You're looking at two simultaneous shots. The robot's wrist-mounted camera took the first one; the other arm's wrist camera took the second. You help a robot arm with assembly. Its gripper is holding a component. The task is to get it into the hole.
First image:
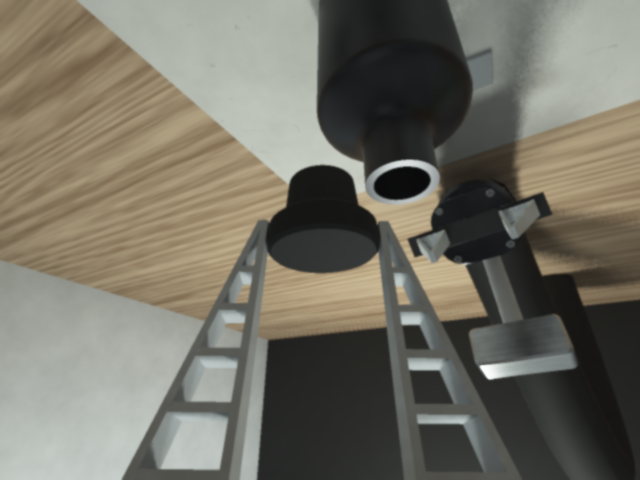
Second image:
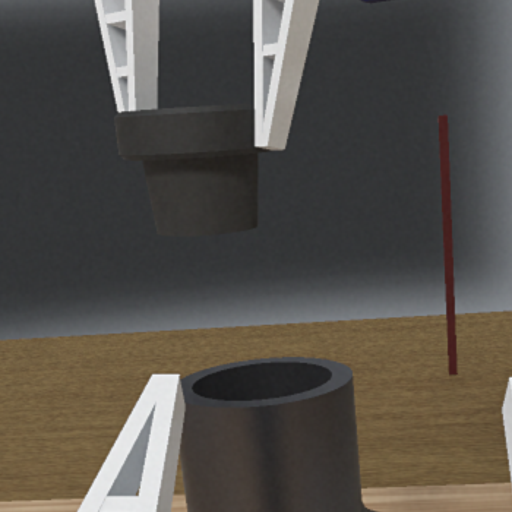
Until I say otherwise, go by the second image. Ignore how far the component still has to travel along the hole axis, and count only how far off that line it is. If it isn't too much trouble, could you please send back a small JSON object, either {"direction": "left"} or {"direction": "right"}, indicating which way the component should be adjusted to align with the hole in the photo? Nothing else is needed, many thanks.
{"direction": "right"}

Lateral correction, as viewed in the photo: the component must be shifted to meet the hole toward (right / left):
Right

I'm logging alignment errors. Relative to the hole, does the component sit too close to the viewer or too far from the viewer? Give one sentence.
It sits too far from the viewer.

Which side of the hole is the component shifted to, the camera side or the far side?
The far side, 42.0 mm.

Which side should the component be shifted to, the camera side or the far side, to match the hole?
The camera side, 42.0 mm.
